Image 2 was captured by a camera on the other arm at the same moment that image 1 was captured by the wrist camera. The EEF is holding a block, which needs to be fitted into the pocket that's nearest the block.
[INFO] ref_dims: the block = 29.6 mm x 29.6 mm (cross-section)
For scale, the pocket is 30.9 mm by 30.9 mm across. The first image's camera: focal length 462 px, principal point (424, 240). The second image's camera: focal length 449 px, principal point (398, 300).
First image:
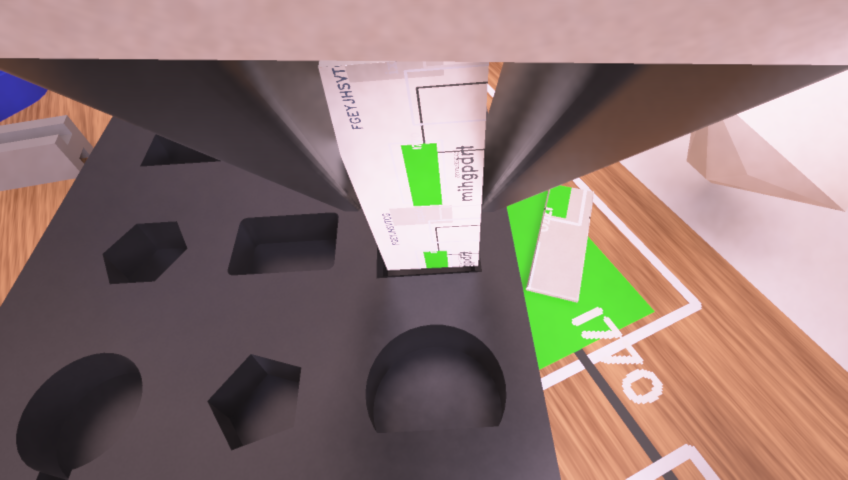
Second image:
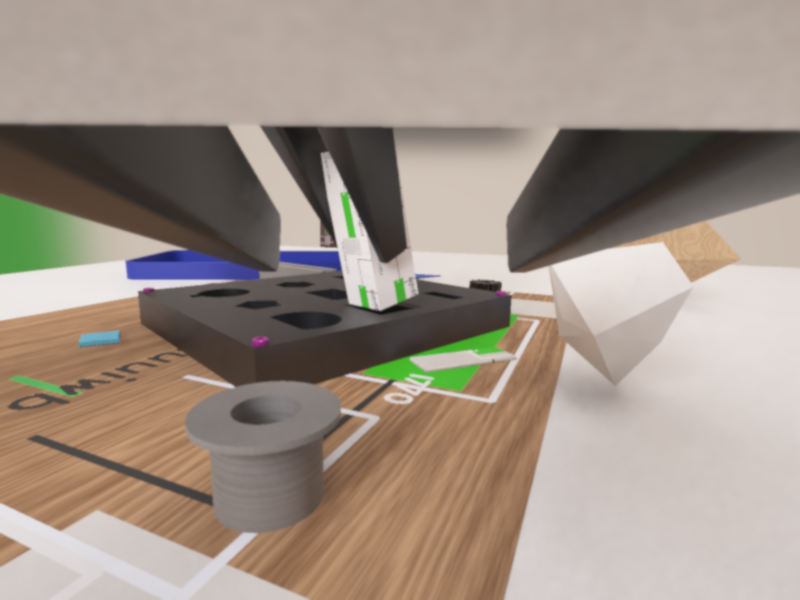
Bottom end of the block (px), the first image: (431, 227)
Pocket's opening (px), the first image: (426, 233)
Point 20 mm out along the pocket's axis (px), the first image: (423, 194)
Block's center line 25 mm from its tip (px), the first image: (425, 188)
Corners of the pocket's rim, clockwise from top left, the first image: (383, 203), (466, 198), (475, 267), (382, 272)
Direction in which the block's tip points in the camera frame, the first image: [0.08, 0.43, 0.90]
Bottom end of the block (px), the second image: (383, 298)
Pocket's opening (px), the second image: (383, 305)
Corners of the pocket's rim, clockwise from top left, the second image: (347, 305), (385, 298), (419, 306), (380, 314)
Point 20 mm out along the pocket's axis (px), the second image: (383, 273)
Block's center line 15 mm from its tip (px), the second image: (379, 274)
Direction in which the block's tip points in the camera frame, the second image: [0.16, 0.94, 0.30]
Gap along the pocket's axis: 4.8 mm
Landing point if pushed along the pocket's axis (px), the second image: (383, 306)
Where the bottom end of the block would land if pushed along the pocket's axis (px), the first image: (432, 236)
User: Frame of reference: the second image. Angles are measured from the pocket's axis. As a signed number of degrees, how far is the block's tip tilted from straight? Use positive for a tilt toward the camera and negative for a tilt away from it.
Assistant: -6°
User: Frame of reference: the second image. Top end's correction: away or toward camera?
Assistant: away
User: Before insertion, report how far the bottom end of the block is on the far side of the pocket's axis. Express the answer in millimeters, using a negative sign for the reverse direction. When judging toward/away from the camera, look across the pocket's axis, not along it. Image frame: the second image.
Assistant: -2.2
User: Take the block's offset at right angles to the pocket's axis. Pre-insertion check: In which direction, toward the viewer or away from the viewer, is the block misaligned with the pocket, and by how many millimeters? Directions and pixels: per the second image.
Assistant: Toward the viewer, 2.2 mm
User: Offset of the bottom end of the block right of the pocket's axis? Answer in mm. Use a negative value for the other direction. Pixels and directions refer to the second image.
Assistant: 0.2
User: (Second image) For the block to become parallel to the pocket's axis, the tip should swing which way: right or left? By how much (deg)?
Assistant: 10 degrees left
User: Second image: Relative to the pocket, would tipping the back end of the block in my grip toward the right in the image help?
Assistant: Yes
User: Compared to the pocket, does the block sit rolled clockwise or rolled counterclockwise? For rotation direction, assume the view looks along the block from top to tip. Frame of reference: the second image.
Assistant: Clockwise
